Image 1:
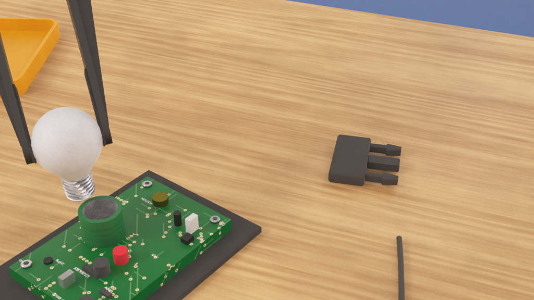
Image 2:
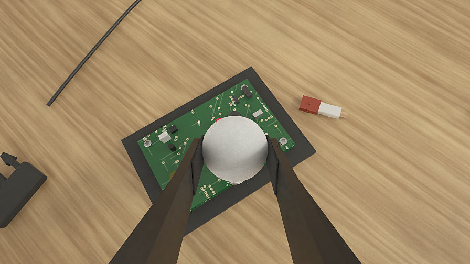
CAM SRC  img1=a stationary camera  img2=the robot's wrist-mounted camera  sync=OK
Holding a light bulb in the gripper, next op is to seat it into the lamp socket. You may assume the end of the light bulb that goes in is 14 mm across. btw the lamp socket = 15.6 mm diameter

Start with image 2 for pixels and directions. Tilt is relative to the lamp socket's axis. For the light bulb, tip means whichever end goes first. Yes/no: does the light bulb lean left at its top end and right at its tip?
no
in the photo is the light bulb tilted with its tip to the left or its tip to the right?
left
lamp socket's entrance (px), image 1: (100, 208)
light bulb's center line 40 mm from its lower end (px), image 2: (235, 140)
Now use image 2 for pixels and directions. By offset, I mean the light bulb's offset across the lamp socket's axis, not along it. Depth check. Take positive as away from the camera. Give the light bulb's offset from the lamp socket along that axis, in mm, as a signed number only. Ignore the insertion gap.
-15.7
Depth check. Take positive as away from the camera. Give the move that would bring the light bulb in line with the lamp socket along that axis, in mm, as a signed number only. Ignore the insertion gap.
+15.7
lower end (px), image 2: (235, 173)
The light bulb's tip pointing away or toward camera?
toward
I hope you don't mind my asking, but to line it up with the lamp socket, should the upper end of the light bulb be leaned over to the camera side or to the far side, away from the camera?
Camera side
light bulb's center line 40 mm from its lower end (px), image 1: (63, 127)
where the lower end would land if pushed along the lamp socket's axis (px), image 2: (235, 173)
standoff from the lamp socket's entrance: 1.1 mm
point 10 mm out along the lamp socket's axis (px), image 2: (222, 143)
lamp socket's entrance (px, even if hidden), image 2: (224, 149)
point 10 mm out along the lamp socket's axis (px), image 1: (97, 191)
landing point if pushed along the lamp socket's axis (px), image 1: (80, 193)
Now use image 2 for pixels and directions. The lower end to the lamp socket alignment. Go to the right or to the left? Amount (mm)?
left, 1.8 mm
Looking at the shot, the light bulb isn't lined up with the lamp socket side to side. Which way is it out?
Right
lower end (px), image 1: (80, 191)
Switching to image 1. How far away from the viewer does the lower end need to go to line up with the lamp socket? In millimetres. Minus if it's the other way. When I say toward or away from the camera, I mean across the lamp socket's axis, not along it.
-14.0
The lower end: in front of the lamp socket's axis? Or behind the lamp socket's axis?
behind
